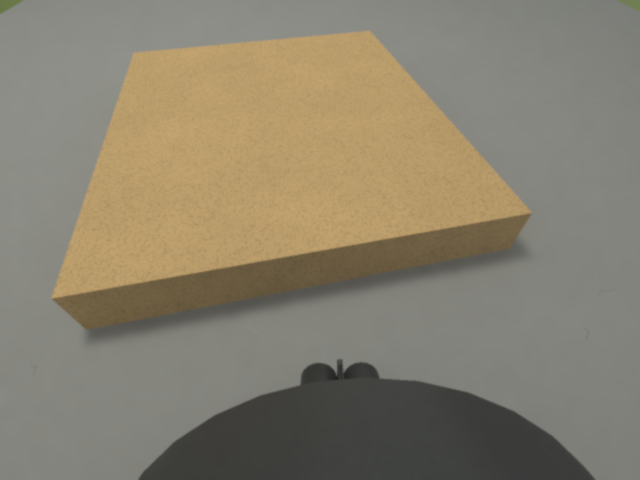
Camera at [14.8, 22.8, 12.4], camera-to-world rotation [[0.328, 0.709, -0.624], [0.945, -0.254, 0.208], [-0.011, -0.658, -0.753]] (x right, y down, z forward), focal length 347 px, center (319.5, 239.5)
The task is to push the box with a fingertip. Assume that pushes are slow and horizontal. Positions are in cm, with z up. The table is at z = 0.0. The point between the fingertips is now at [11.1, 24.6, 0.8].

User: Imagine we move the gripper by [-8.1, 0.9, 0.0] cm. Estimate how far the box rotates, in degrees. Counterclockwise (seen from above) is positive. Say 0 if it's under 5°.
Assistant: 0

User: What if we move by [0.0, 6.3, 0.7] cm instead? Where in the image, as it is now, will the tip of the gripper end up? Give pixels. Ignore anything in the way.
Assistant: [506, 308]

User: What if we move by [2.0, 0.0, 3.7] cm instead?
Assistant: [378, 400]

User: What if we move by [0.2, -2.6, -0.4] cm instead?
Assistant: [264, 413]
